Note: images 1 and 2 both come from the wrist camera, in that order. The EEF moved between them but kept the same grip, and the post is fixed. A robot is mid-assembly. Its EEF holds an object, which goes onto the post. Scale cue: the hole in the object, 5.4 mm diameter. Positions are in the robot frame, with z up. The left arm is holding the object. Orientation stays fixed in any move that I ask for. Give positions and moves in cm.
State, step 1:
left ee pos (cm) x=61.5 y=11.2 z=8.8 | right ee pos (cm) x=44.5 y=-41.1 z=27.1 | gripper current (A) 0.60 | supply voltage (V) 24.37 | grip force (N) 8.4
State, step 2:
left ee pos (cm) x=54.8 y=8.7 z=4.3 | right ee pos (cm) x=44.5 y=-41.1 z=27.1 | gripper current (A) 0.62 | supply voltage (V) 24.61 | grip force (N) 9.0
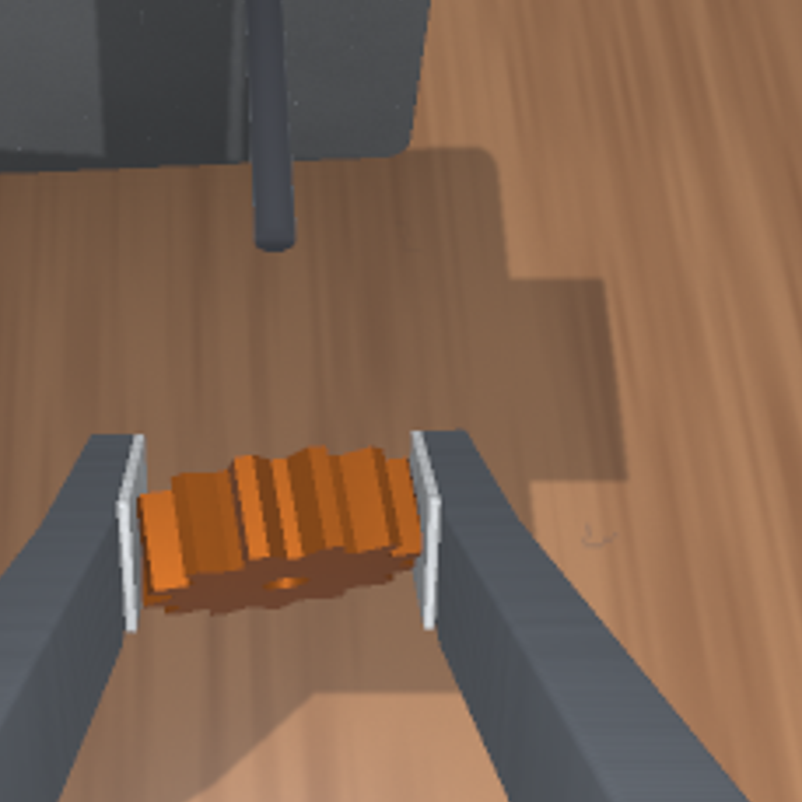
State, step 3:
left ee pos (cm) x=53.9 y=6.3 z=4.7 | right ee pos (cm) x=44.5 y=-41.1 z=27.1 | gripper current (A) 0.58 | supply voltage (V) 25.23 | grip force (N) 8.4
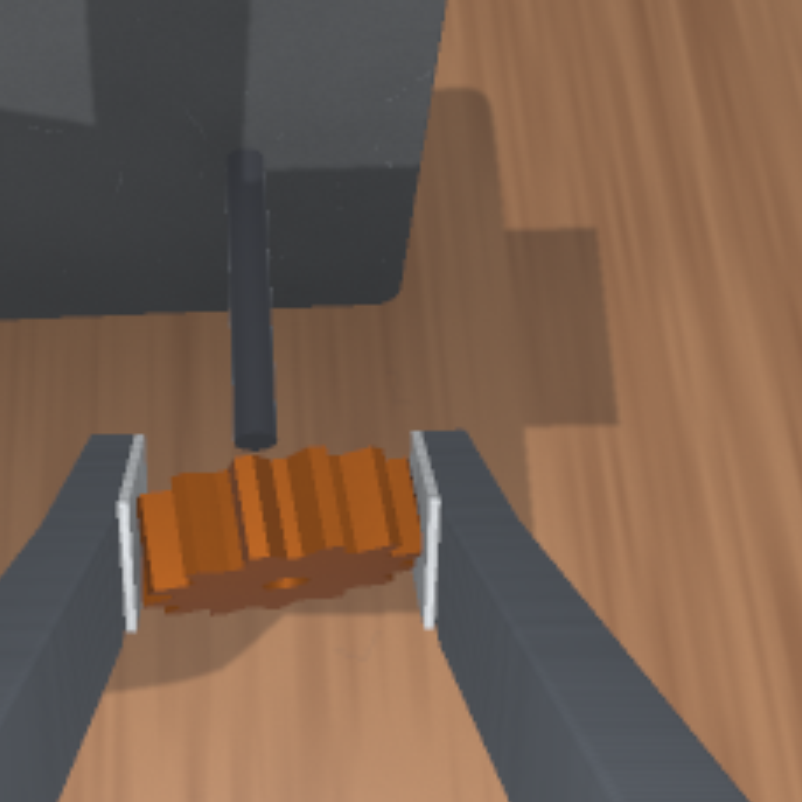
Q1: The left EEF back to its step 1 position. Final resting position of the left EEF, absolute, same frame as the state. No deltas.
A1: x=61.5 y=11.2 z=8.8

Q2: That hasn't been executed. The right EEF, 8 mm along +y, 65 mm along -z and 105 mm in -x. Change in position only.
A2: x=-10.5 y=0.8 z=-6.5

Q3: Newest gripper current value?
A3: 0.58 A
